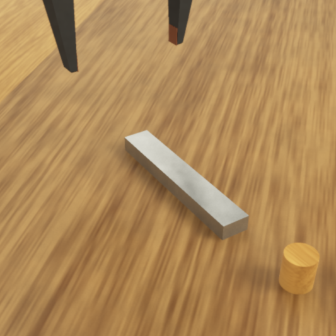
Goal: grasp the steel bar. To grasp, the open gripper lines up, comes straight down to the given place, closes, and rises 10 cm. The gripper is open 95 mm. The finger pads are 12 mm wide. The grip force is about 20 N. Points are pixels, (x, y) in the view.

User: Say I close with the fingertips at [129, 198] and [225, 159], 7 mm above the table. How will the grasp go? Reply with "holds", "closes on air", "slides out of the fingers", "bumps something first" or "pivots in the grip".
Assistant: holds
